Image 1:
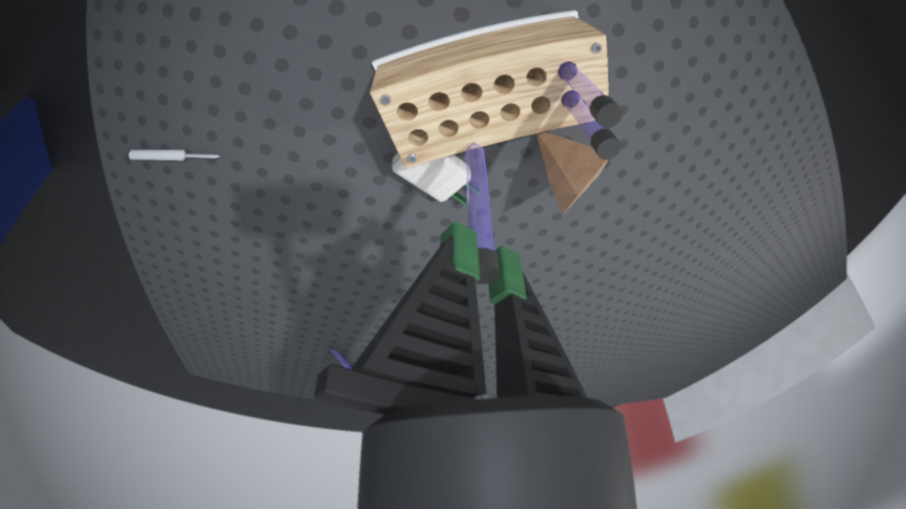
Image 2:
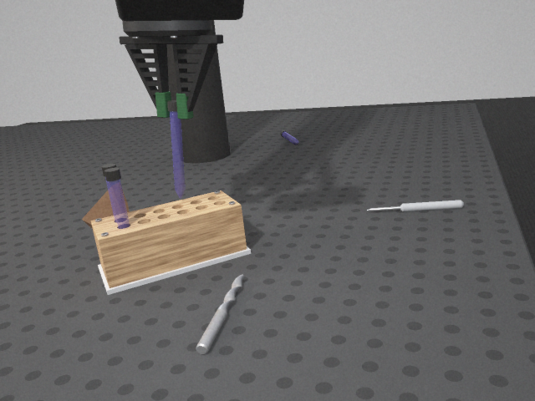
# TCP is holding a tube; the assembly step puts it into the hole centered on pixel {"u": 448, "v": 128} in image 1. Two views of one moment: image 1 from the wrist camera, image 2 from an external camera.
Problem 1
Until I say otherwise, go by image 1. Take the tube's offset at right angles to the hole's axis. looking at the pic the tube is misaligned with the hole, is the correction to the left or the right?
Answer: to the left

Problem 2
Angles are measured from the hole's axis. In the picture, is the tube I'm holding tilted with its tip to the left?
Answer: No

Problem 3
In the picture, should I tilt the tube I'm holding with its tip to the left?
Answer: Yes

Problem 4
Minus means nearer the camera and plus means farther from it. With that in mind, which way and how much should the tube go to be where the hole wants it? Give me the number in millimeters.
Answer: -9.5 mm

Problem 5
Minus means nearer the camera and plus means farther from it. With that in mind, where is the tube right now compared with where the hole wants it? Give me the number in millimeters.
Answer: +9.5 mm

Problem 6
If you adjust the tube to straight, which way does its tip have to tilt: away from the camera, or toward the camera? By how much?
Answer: Toward the camera, 2 degrees

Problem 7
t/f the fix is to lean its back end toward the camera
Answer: false
